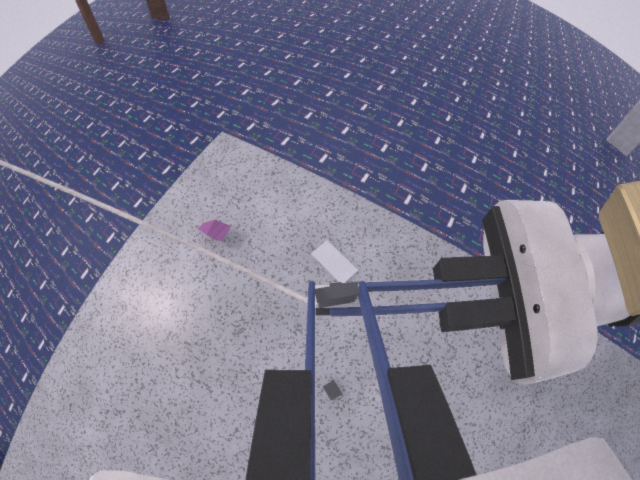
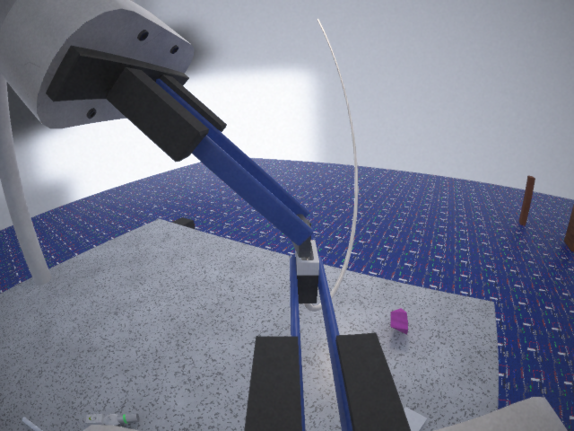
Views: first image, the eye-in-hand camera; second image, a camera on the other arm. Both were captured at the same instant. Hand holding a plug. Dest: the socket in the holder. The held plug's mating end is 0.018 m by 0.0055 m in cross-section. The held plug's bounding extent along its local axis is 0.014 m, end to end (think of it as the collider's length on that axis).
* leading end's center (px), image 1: [336, 299]
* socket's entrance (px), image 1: [338, 294]
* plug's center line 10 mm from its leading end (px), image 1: [337, 294]
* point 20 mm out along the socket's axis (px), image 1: [341, 280]
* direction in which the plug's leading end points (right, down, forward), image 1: [0.00, 0.45, 0.89]
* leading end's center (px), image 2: [300, 248]
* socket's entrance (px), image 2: [306, 250]
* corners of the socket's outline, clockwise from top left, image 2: [299, 242], [311, 242], [314, 260], [301, 260]
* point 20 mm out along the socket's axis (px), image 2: [307, 211]
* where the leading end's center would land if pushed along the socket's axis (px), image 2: [300, 249]
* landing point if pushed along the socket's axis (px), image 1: [336, 300]
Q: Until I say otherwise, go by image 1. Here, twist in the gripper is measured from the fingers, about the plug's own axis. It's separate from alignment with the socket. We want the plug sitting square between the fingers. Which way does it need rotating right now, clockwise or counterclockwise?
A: It needs rotating clockwise, by 9.9°.
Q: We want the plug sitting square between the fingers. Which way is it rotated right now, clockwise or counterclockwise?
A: Right now it's rotated counterclockwise, by 9.9°.
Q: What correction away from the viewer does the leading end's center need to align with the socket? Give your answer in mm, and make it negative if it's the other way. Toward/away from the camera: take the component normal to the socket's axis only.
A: 3.1
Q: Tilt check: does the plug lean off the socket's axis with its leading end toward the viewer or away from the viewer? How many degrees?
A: 0.4° away
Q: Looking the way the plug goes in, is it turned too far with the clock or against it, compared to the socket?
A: Against it
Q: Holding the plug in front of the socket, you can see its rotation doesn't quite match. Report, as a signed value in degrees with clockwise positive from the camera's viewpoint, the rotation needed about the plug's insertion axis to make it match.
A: +9.9 degrees
